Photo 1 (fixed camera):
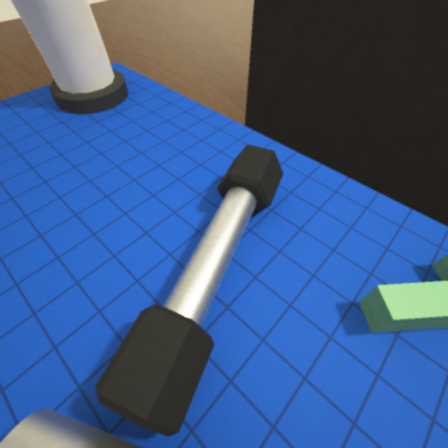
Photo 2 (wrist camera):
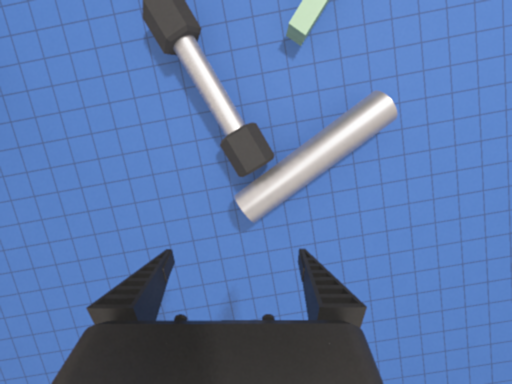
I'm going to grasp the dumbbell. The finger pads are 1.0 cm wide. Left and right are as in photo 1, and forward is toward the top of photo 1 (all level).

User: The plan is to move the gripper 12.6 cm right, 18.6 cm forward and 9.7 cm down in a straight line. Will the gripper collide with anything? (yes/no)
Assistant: no
